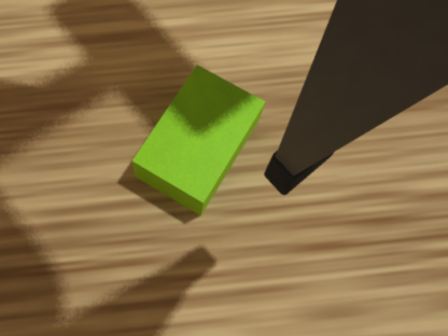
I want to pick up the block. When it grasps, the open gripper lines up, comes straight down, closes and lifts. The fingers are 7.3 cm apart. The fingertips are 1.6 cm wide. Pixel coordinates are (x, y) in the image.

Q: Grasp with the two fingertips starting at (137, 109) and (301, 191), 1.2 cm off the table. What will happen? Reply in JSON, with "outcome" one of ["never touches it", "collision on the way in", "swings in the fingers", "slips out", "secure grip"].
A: {"outcome": "secure grip"}
